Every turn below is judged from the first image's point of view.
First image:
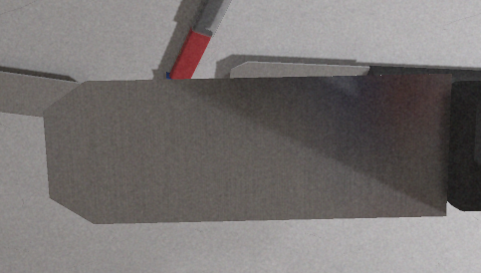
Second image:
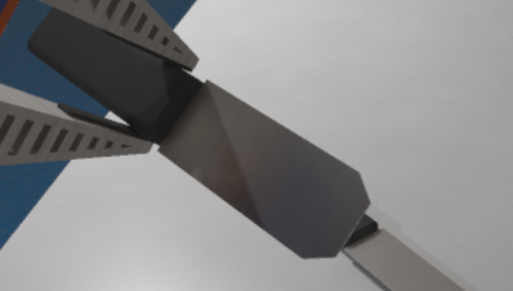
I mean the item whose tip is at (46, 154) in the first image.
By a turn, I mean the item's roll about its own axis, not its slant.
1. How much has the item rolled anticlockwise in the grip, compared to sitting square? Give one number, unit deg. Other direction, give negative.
8

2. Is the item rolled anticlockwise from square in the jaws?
yes
